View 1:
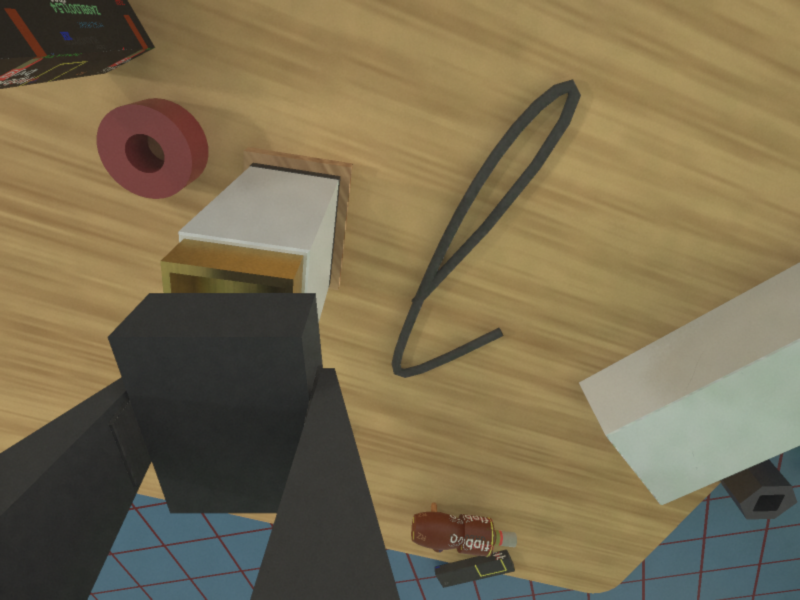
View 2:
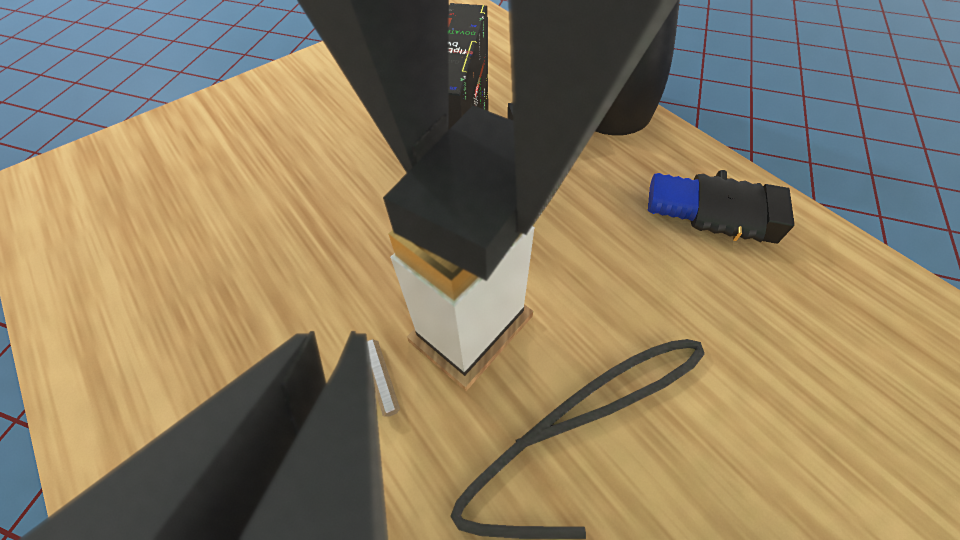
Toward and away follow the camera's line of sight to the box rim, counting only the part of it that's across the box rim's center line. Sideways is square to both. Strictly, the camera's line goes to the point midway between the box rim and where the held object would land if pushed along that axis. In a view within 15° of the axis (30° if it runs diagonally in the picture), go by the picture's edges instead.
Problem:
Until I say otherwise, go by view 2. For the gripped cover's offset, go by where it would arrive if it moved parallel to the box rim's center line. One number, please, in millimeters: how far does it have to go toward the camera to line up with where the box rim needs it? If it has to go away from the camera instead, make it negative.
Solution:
-5.8 mm
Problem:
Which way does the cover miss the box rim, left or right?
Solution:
right
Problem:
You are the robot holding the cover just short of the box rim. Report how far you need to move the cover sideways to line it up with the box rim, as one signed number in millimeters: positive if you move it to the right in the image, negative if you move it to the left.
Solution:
-6.5 mm
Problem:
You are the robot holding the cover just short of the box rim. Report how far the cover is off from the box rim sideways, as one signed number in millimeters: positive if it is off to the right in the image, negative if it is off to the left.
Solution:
+6.5 mm
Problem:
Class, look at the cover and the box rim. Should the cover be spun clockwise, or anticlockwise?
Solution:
clockwise
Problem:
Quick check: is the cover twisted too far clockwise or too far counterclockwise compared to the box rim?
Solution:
counterclockwise
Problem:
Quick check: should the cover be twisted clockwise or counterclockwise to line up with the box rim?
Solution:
clockwise
